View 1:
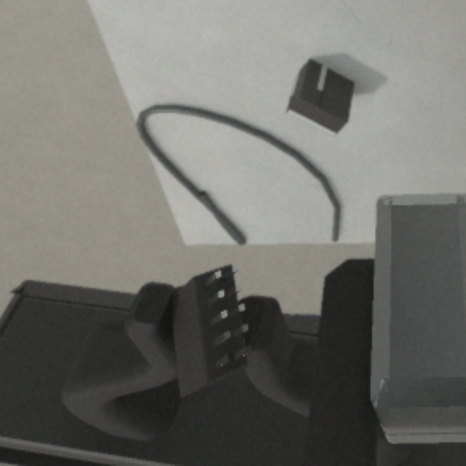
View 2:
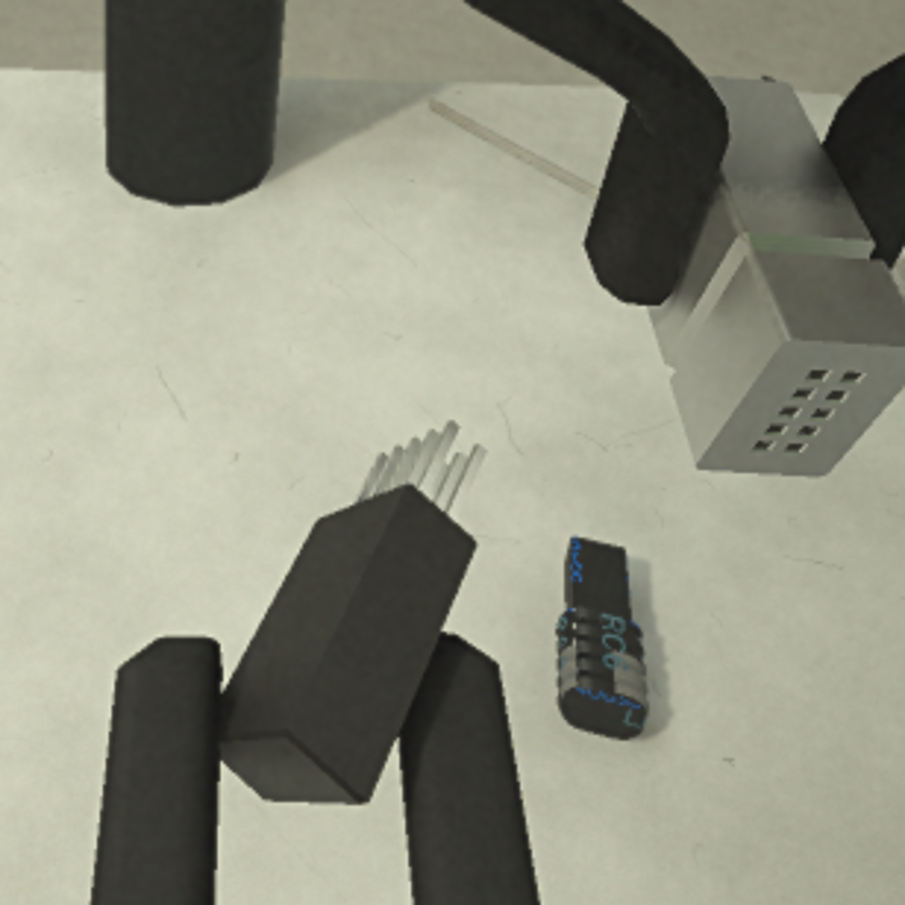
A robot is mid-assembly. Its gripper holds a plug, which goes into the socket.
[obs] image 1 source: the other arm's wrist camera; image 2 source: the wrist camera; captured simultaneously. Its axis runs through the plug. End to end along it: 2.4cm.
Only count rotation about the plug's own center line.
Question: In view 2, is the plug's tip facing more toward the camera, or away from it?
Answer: away
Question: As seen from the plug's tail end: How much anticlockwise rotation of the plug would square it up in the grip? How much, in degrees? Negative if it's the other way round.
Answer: 31
